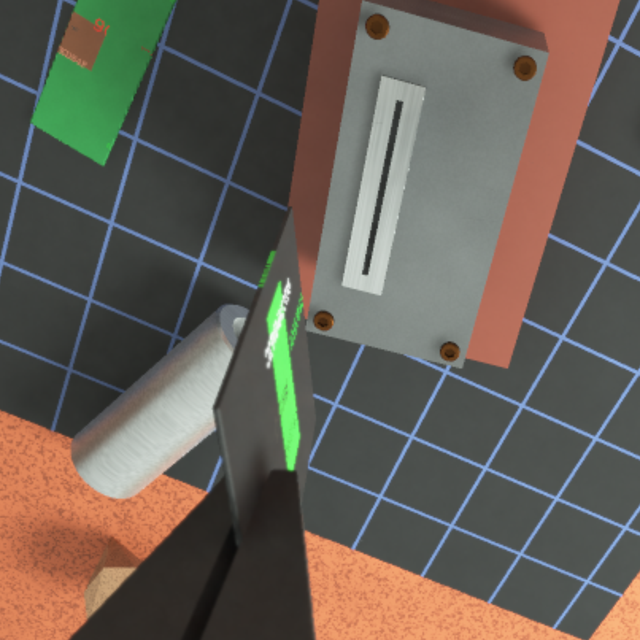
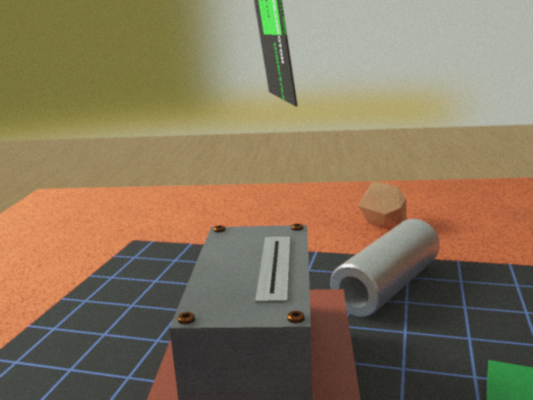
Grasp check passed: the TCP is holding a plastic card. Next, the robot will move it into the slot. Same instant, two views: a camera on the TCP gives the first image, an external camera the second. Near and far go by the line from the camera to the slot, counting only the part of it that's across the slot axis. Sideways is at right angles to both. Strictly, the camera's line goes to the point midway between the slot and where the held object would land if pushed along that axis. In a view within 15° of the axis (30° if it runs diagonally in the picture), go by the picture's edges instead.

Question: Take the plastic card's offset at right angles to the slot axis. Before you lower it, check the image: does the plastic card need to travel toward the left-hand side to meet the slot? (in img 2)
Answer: Yes

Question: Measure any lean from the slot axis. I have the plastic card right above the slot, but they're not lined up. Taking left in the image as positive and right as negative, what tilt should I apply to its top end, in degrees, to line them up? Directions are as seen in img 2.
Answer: -7°

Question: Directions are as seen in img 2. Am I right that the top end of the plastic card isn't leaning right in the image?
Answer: Yes

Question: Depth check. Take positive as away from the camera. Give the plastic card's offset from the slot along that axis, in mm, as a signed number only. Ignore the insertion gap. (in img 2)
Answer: +11

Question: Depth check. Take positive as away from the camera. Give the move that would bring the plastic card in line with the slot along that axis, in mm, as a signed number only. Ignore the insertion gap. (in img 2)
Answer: -11
